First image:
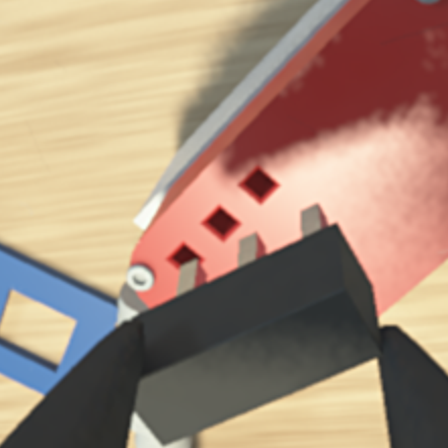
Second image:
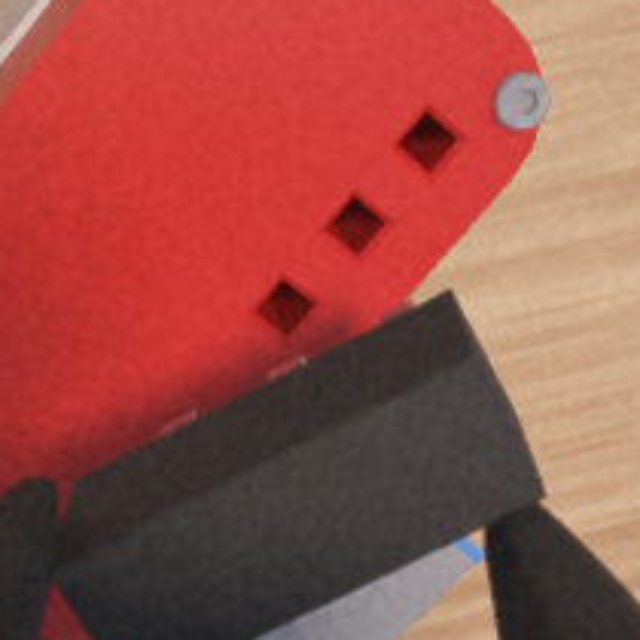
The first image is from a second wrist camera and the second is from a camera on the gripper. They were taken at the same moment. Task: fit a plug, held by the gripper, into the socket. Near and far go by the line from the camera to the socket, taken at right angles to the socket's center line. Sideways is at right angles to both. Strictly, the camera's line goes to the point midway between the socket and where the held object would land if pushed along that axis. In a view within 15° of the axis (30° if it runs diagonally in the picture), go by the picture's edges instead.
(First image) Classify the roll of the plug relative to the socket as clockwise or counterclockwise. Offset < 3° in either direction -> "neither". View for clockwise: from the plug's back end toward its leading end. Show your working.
Across its leading end, its midline runs from (185, 274) to (322, 210)
Matched to the socket, that would run from (203, 293) to (305, 189)
So it's rolled about 21° clockwise
Final answer: Clockwise
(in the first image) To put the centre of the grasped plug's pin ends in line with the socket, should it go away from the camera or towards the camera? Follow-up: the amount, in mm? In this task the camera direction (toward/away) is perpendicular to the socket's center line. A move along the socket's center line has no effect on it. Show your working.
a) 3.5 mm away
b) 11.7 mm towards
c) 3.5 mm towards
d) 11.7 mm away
The first image: leading end at (252, 243), socket at (221, 223)
The second image: leading end at (294, 378), socket at (356, 228)
Let g be the gap along the axis, d the offset away from the first image's camera, and s the offset to the right in the first image
s ≈ 6.8 mm
In the first image it looks 0.9 mm out along the axis: 0.5 g + 0.87 d - 0.03 s = 0.9
In the second image it looks 8.2 mm out along the axis: 0.32 g - 0.54 d - 0.78 s = 8.2
Solving: g = 22.5 mm, d = -11.7 mm
Final answer: d
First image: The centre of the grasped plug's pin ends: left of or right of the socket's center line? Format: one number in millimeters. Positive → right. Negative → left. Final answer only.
6.8
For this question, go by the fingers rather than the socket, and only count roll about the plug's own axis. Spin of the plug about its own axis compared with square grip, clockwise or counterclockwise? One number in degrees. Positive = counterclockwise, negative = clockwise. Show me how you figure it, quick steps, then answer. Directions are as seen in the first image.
Across its leading end, its midline runs from (185, 274) to (322, 210)
Square in the fingers, that would run from (174, 241) to (331, 244)
So it's rolled about 30° counterclockwise
Final answer: 30
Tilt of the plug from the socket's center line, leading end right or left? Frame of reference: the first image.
Left
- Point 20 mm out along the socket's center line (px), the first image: (199, 272)
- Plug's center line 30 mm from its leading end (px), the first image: (248, 344)
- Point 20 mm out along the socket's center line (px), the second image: (395, 281)
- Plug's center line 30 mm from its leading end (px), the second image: (295, 499)
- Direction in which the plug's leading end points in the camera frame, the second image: [-0.02, -0.35, 0.94]
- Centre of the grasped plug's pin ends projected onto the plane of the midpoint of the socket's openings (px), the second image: (262, 307)
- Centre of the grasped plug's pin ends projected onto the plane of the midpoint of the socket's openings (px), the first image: (272, 188)
